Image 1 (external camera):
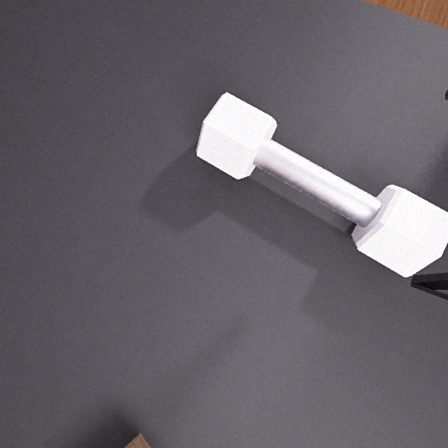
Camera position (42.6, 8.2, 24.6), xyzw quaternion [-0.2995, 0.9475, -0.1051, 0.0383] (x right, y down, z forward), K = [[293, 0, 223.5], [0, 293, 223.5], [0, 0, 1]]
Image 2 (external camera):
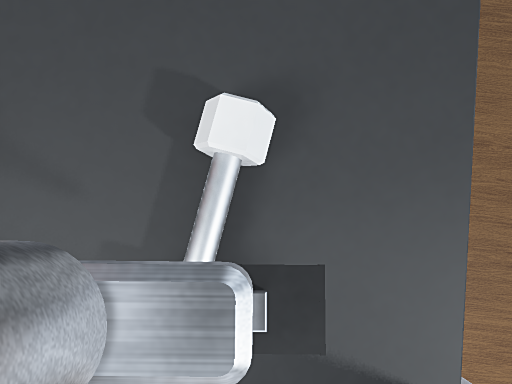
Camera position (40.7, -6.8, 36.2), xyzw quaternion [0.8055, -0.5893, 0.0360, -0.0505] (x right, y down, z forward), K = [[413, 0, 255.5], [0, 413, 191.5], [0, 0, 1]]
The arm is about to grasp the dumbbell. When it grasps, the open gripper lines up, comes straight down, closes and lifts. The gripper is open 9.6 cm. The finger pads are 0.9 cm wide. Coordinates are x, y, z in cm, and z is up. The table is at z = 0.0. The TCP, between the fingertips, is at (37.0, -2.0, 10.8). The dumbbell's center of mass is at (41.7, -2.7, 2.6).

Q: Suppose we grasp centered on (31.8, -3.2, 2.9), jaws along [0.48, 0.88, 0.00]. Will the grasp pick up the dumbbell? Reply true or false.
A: false
